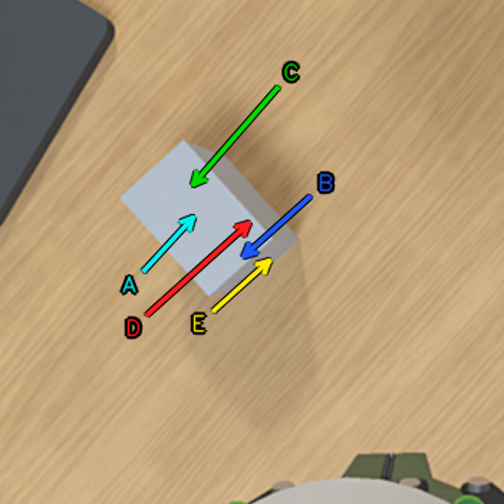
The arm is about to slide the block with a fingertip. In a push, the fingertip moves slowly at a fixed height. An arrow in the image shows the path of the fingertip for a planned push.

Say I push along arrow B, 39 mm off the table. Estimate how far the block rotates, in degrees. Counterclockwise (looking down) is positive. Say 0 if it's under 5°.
-36
